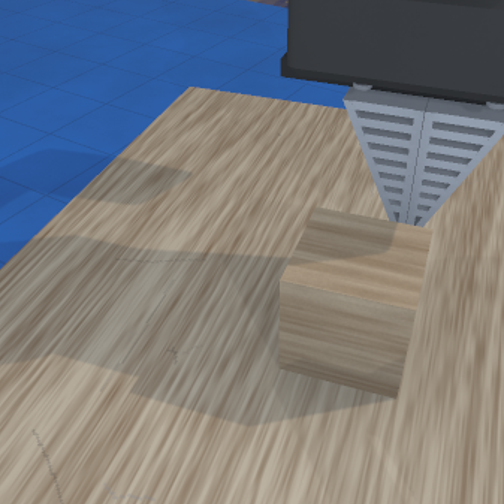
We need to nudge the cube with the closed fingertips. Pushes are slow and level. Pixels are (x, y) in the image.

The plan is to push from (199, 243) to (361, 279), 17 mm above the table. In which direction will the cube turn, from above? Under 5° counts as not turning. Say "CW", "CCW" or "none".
CW
